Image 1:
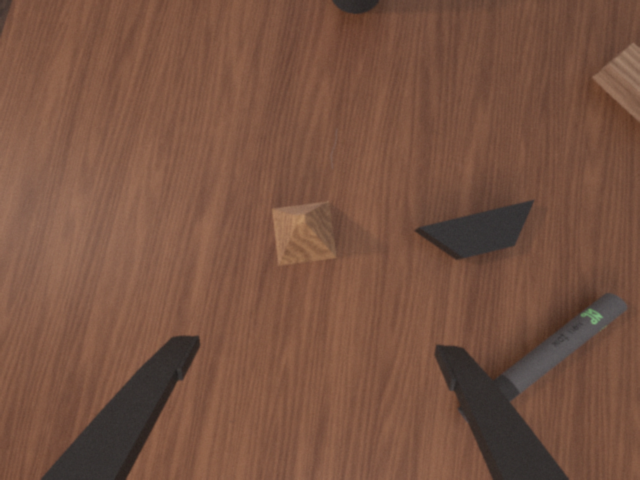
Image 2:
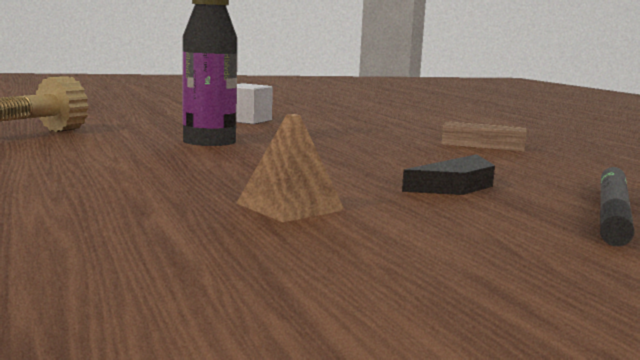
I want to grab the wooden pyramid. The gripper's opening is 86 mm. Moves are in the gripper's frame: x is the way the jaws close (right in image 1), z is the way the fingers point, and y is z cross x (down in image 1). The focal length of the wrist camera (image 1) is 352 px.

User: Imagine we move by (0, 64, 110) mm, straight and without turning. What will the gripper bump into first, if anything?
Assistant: Nothing

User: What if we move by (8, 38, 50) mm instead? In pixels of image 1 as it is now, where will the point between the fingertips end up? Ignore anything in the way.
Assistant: (332, 343)

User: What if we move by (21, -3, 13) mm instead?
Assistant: (370, 320)
